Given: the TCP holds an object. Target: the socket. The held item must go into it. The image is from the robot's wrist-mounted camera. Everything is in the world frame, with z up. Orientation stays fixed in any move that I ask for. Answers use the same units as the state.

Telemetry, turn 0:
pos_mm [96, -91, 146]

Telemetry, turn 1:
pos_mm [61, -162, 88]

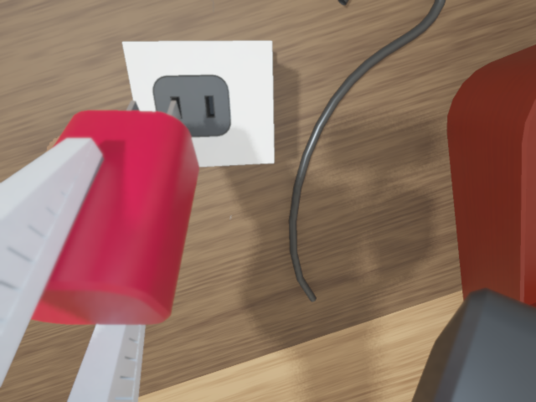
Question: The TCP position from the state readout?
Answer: [61, -162, 88]

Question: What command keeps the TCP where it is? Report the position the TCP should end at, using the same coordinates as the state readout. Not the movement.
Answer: [61, -162, 88]
